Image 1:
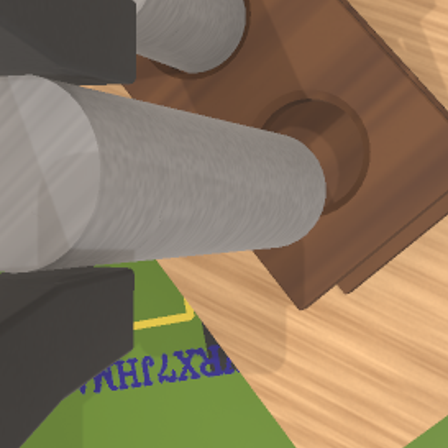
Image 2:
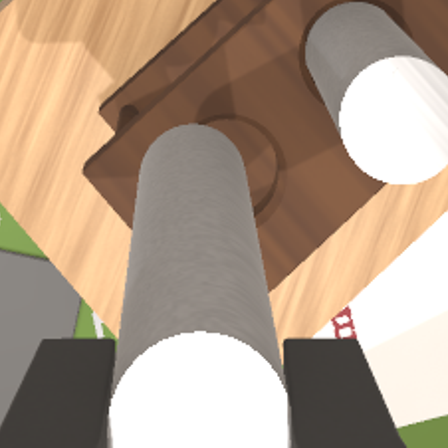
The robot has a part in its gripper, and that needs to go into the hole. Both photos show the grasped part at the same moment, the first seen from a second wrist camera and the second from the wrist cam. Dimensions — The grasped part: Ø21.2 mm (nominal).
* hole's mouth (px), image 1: (305,153)
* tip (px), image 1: (269,190)
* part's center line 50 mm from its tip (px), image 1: (149,182)
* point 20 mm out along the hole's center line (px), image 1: (275,147)
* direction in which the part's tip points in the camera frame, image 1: [0.44, 0.03, 0.90]
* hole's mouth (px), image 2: (227,174)
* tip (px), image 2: (192,179)
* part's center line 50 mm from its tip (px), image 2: (196,296)
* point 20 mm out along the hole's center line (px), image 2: (232,214)
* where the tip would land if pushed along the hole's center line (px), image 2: (191,158)
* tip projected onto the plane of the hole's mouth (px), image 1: (287,191)

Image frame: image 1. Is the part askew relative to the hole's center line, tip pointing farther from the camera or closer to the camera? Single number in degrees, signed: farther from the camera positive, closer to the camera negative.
-2

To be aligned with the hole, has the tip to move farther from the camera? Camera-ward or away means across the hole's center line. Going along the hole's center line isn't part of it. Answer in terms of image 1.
no

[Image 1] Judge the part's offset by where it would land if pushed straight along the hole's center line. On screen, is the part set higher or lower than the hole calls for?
lower
